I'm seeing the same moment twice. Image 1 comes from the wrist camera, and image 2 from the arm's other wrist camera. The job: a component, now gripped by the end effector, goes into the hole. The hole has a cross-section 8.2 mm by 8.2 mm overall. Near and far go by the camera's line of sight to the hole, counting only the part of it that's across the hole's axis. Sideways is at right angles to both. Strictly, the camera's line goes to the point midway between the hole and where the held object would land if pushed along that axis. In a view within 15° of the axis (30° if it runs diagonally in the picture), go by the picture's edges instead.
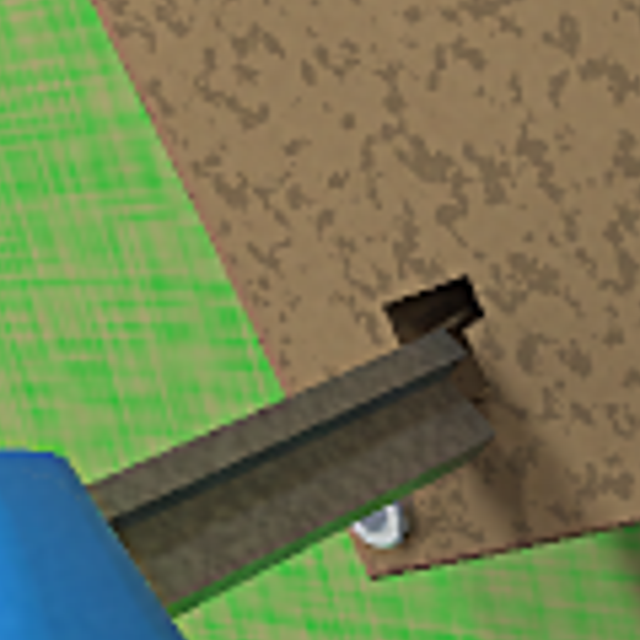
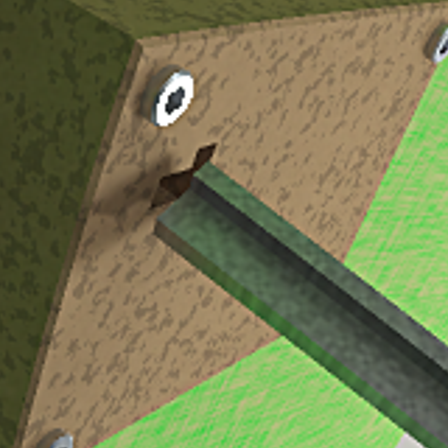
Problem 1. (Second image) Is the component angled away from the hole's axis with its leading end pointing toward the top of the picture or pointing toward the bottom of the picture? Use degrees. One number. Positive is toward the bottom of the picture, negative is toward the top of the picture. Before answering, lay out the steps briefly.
Leading end at (178, 204)
30 mm back along its center line: (425, 396)
If it were straight, that would be at (432, 376)
The difference has a component of 21.2 px toward the bottom of the picture
At about 10.96 px/mm, that's 21.2 / 10.96 = 1.9 mm
Its rear end leans asin(1.9 / 30) = 4° that way, so its leading end points toward the top of the picture
So: -4
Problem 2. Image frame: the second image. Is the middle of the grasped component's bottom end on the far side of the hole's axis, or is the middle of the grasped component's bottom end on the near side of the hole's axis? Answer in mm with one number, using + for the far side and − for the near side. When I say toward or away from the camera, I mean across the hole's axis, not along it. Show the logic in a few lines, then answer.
The second image: leading end at (178, 204), hole at (180, 185)
The first image: leading end at (450, 405), hole at (449, 347)
Let g be the gap along the axis, d the offset away from the second image's camera, and s the offset downward in the second image
s ≈ 1.6 mm
In the second image it looks 0.9 mm out along the axis: 0.9 g + 0.44 d = 0.9
In the first image it looks 2.0 mm out along the axis: 0.7 g - 0.47 d - 0.54 s = 2.0
Solving: g = 2.3 mm, d = -2.7 mm
So: -2.7
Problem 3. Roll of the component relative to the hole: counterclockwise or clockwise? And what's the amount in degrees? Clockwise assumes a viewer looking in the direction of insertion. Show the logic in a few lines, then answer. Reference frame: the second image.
Across its leading end, its midline runs from (154, 226) to (202, 182)
Matched to the hole, that would run from (159, 214) to (197, 194)
So it's rolled about 26° counterclockwise
So: counterclockwise, 26 degrees
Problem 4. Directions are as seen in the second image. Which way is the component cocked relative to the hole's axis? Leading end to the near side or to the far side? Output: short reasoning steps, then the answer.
If it were straight, the component would be seen about 64° from end-on
It's seen about 74° from end-on
Its rear end leans 74 - 64 = 10° to the far side, so its leading end points to the near side
So: near side
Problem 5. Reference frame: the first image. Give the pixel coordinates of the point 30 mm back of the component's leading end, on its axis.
(163, 545)
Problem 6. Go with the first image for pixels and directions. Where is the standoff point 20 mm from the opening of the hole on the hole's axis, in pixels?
(254, 475)
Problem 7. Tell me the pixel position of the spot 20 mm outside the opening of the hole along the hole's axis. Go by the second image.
(340, 292)
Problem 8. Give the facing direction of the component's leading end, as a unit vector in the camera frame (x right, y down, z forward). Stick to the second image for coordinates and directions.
[-0.79, -0.62, -0.02]
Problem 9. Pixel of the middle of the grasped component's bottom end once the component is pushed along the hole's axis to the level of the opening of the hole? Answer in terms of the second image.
(160, 192)
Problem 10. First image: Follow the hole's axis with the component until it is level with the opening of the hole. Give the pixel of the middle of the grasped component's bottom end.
(470, 391)
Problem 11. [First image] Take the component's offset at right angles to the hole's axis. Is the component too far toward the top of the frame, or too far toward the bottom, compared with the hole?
Too far toward the bottom
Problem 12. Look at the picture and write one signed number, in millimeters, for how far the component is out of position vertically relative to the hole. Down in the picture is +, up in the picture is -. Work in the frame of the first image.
+3.1 mm
